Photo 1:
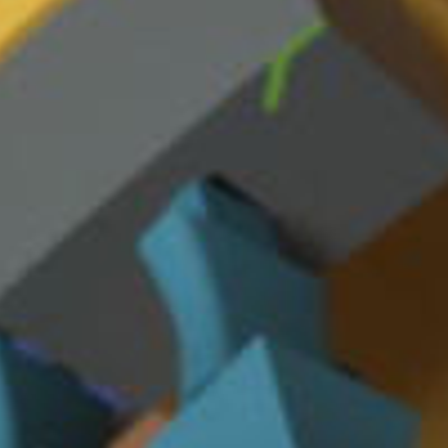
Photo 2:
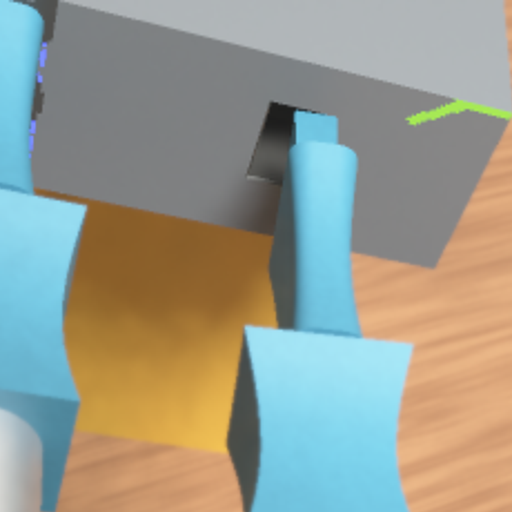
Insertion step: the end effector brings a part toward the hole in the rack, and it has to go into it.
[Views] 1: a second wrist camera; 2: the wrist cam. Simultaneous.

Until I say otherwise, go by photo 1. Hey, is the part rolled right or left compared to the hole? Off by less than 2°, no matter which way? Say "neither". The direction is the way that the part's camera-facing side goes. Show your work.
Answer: Across its leading end, its midline runs from x=204, y=223 to x=231, y=196
Matched to the hole, that would run from x=203, y=222 to x=233, y=197
So it's rolled about 7° left
Final answer: Left
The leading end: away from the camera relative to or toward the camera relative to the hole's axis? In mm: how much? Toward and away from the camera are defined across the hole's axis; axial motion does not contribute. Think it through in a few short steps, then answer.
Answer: Photo 1: leading end at x=218, y=209, hole at x=230, y=217
Photo 2: leading end at x=309, y=146, hole at x=284, y=146
Let g be the gap along the axis, d the offset away from photo 1's camera, and s the offset to the right in photo 1
s ≈ -0.8 mm
In photo 1 it looks -0.9 mm out along the axis: 0.66 g + 0.75 d = -0.9
In photo 2 it looks 2.1 mm across the axis (right is positive): -0.7 d + 0.72 s = 2.1
Solving: g = 3.0 mm, d = -3.8 mm
Final answer: Toward, 3.8 mm
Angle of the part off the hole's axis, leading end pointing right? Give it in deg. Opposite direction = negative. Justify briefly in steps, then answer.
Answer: Leading end at x=218, y=209
20 mm back along its center line: x=267, y=379
If it were straight, that would be at x=267, y=377
The difference has a component of 0.6 px left
At about 13.6 px/mm, that's 0.6 / 13.6 = 0.0 mm
Its rear end leans asin(0.0 / 20) = 0° that way
Final answer: 0
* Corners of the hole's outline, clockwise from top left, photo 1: x=174, y=208, x=215, y=174, x=285, y=226, x=245, y=258
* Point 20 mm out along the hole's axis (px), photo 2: x=289, y=334
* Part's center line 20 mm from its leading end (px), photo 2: x=313, y=340
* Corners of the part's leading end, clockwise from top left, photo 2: x=295, y=110, x=335, y=116, x=322, y=180, x=284, y=175
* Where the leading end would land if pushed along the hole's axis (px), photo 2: x=308, y=118
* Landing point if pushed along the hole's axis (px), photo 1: x=211, y=186
